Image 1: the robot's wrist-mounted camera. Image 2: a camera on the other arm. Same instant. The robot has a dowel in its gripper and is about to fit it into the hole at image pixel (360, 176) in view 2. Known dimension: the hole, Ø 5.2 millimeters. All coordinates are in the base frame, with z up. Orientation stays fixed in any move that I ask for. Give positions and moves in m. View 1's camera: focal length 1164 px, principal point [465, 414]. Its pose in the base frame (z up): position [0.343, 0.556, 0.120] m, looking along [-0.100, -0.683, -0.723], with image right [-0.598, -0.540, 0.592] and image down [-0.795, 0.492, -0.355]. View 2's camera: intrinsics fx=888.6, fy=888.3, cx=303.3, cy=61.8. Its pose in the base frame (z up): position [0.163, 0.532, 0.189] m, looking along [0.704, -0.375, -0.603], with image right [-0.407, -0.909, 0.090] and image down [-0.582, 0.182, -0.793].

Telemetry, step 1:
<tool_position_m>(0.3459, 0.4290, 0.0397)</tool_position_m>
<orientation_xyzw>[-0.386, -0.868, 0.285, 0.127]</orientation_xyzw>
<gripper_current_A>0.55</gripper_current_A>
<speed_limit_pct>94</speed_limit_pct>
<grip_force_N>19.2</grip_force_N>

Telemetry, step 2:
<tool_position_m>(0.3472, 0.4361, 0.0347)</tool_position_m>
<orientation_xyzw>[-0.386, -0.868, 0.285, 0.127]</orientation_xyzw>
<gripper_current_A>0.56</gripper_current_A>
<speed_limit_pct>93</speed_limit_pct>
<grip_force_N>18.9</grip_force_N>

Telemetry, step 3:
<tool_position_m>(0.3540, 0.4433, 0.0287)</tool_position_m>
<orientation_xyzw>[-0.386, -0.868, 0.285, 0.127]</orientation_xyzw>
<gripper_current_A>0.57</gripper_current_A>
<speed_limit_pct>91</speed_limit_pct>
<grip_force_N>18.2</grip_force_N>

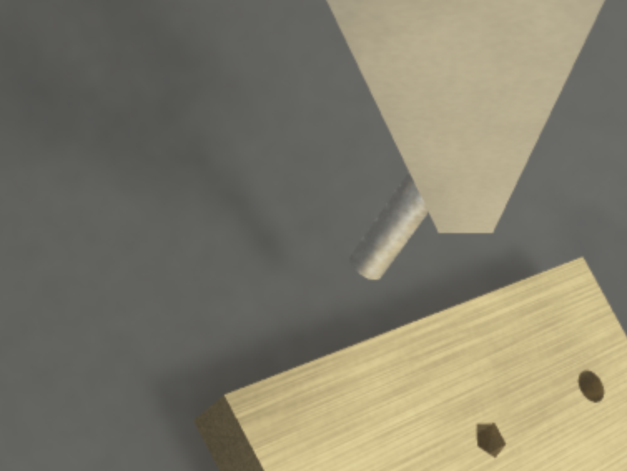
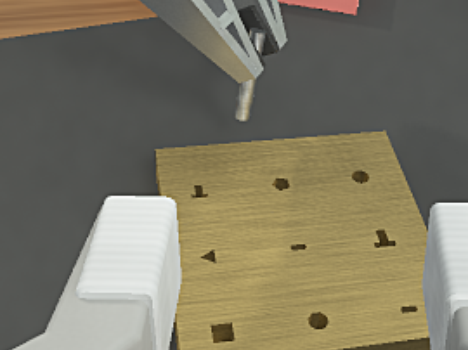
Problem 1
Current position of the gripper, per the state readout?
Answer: (0.3540, 0.4433, 0.0287)

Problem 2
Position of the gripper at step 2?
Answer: (0.3472, 0.4361, 0.0347)

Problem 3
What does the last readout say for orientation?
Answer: [-0.386, -0.868, 0.285, 0.127]

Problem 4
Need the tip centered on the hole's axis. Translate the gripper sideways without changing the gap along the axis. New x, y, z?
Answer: (0.3212, 0.4189, 0.0287)
